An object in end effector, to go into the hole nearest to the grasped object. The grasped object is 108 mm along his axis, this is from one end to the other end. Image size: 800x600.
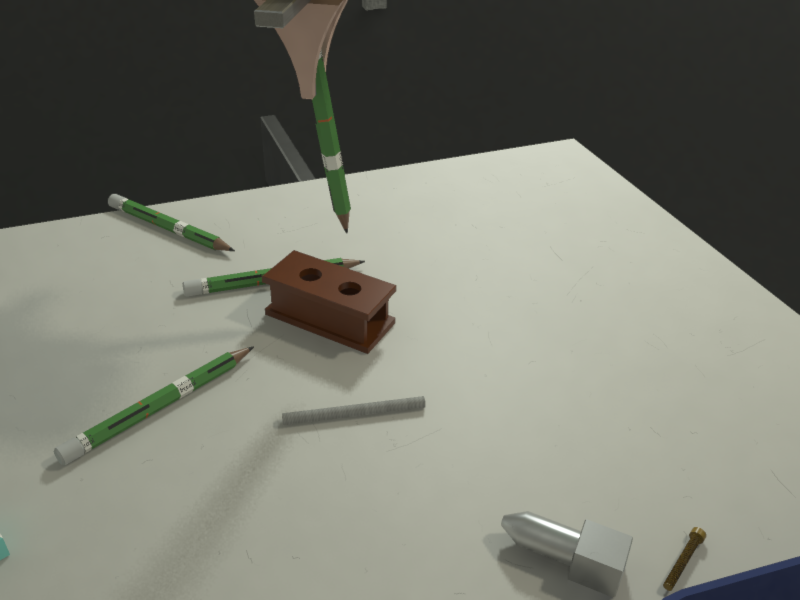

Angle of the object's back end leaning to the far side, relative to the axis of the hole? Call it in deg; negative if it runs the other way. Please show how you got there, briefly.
If it were straight, the object would be seen about 58° from end-on
It's seen about 55° from end-on
Its back end leans 58 - 55 = 3° to the near side, so its lower end points to the far side
Answer: -3

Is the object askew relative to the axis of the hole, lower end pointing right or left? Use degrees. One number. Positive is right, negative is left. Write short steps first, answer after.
Lower end at (346, 233)
50 mm back along its center line: (330, 147)
If it were straight, that would be at (345, 143)
The difference has a component of 15.9 px left
At about 2.12 px/mm, that's 15.9 / 2.12 = 7.5 mm
Its back end leans asin(7.5 / 50) = 9° that way, so its lower end points right
Answer: 9

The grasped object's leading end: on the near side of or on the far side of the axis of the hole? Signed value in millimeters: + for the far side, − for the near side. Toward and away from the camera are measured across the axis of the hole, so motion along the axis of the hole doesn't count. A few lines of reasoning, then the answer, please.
Lower end at (346, 233), hole at (349, 288)
Gap along the axis ≈ 32.2 mm
Pushed straight in, it lands at (347, 284)
Its miss has a component of 4.4 px to the far side
Scale that way ≈ 1.1 px/mm
Offset = 4.4 / 1.1 = 4.0 mm
Answer: 4.0

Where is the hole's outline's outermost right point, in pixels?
(361, 288)

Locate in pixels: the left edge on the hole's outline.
(338, 288)

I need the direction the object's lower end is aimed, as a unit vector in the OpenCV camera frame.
[0.11, 0.75, 0.65]

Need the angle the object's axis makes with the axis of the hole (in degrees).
9
